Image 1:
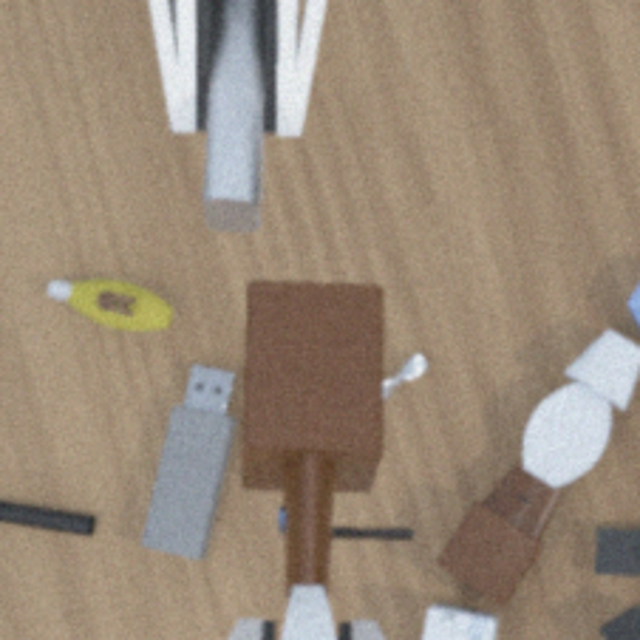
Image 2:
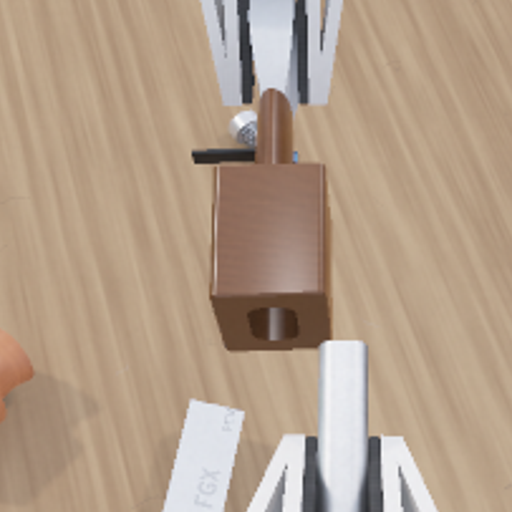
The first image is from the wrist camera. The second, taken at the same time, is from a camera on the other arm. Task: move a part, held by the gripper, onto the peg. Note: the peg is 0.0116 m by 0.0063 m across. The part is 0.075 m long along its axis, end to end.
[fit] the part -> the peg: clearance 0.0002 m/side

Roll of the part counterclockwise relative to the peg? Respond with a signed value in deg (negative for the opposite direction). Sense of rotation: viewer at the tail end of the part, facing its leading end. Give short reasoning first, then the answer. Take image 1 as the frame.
Across its leading end, its midline runs from [246, 309] to [377, 314]
Matched to the peg, that would run from [246, 310] to [377, 313]
So it's rolled about 2° clockwise
Answer: -2

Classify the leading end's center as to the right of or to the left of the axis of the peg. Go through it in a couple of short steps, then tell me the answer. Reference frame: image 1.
Leading end at [312, 312], peg at [231, 216]
Gap along the axis ≈ 8.6 mm
Pushed straight on, it lands at [315, 242]
Its miss has a component of 84.8 px right
Scale that way ≈ 8.6 px/mm
Offset = 84.8 / 8.6 = 9.9 mm
Answer: Right

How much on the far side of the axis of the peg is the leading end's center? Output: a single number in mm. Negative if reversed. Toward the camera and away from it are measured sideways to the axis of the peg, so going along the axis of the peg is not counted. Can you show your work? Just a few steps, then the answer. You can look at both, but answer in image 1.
Image 1: leading end at [312, 312], peg at [231, 216]
Image 2: leading end at [273, 324], peg at [343, 358]
Let g be the gap along the axis, d the offset away from image 1's camera, and s the offset to the right in image 1
s ≈ 9.9 mm
In image 1 it looks 10.6 mm out along the axis: 0.94 g + 0.33 d - 0.01 s = 10.6
In image 2 it looks 4.6 mm out along the axis: 0.92 g - 0.39 d - 0.01 s = 4.6
Solving: g = 8.5 mm, d = 8.1 mm
Answer: 8.1

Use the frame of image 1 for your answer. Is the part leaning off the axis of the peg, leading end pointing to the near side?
No

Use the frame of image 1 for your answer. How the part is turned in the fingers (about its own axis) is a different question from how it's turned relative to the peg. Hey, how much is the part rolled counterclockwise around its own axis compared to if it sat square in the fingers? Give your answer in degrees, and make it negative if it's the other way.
-2
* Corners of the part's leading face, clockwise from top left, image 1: [247, 279], [385, 283], [370, 341], [246, 337]
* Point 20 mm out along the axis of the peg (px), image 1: [222, 387]
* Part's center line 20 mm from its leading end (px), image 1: [309, 477]
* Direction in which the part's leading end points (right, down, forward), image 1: [0.01, -0.96, 0.29]
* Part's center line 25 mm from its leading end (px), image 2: [275, 162]
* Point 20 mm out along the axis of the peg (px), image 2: [344, 222]
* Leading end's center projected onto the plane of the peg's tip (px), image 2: [271, 383]
